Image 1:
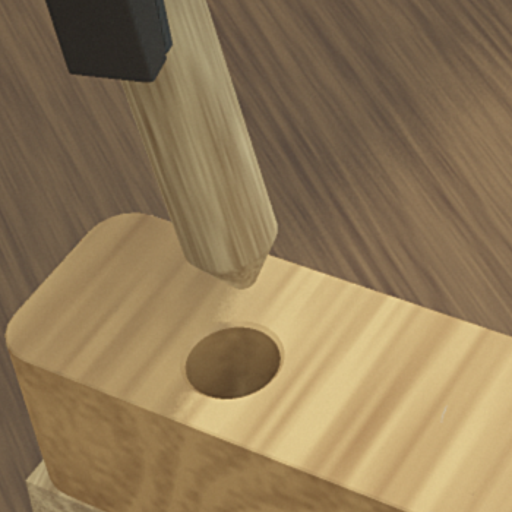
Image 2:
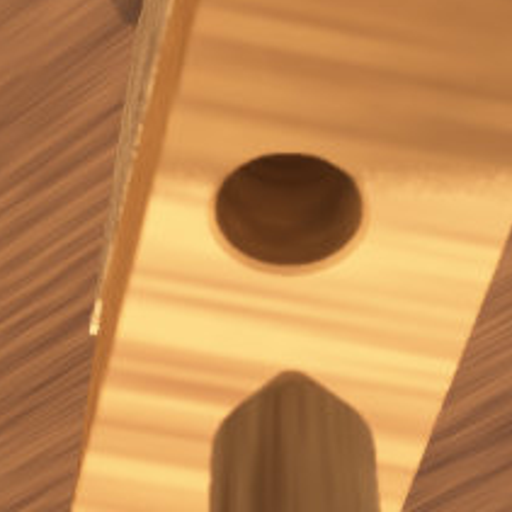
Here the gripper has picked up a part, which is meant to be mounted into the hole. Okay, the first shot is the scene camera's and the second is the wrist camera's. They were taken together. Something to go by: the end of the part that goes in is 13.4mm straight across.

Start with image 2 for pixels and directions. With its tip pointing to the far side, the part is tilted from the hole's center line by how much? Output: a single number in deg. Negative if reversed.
7

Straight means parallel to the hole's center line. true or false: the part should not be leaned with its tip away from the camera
true

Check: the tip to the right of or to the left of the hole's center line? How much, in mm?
right, 0.5 mm

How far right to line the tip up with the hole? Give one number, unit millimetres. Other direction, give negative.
-0.5

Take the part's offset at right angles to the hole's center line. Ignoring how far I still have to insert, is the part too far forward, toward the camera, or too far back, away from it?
It's too far back.

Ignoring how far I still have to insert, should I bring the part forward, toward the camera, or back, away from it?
I should bring it forward.

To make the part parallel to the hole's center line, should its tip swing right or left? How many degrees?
right, 1°
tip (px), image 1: x=244, y=280
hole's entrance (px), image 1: x=232, y=359
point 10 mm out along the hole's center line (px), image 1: x=222, y=311
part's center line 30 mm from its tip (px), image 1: x=187, y=111
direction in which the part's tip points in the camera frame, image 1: [0.22, 0.78, 0.59]
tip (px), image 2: x=291, y=386
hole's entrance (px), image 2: x=288, y=215
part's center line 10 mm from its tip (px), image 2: x=293, y=471
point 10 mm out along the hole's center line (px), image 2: x=287, y=293
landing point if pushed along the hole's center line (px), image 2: x=293, y=248
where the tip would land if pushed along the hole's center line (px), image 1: x=260, y=361
